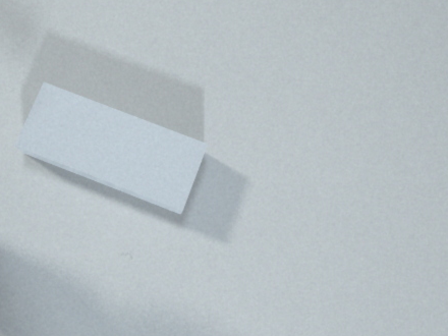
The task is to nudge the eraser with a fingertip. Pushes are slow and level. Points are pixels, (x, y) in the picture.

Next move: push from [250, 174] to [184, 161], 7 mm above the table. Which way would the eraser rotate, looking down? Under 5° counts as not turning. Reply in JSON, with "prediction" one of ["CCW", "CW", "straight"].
{"prediction": "straight"}
